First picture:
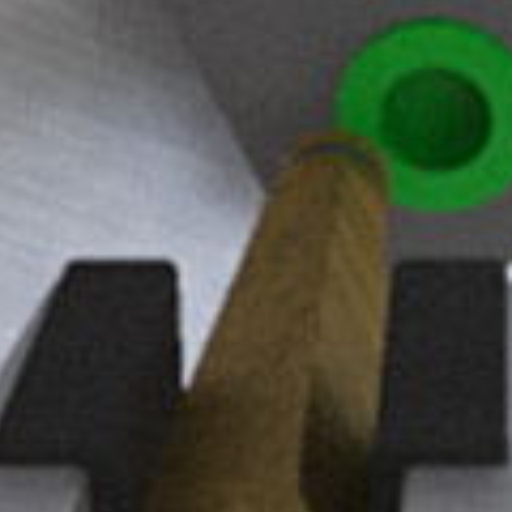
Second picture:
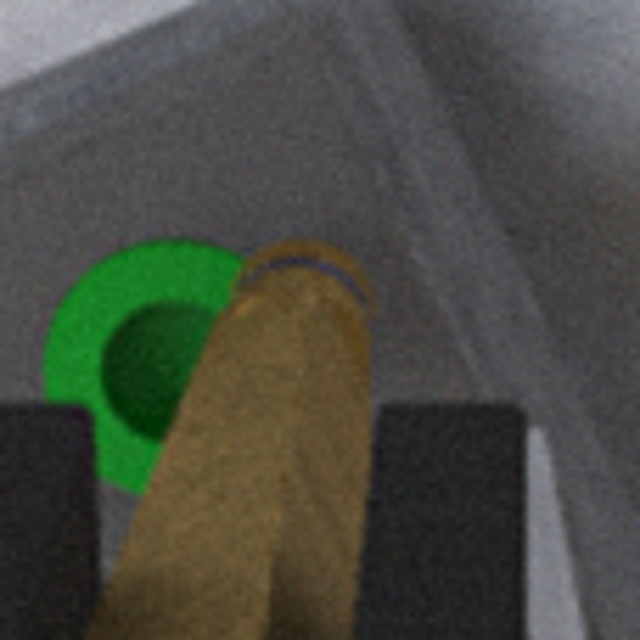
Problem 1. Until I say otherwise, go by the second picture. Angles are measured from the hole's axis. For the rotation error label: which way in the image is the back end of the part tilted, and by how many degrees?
Left, 4°

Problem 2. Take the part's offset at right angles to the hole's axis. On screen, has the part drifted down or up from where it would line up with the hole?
Up

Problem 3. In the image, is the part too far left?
No

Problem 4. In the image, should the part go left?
Yes

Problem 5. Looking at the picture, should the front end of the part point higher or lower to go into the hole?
lower
